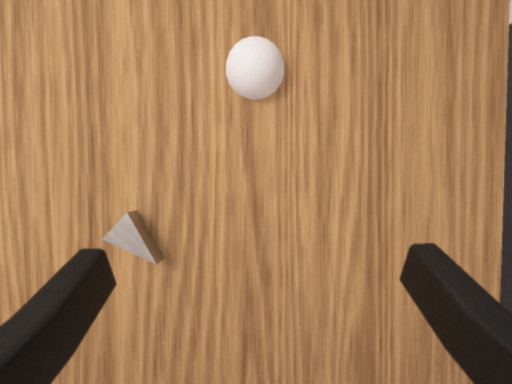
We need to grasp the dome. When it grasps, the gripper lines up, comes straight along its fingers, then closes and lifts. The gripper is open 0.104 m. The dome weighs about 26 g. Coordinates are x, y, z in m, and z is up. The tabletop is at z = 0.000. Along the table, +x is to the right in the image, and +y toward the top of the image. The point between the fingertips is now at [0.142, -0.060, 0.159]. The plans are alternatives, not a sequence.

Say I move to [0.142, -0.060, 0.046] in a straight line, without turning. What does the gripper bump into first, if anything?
Nothing

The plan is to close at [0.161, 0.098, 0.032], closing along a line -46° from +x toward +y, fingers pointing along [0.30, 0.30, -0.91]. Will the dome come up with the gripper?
No.
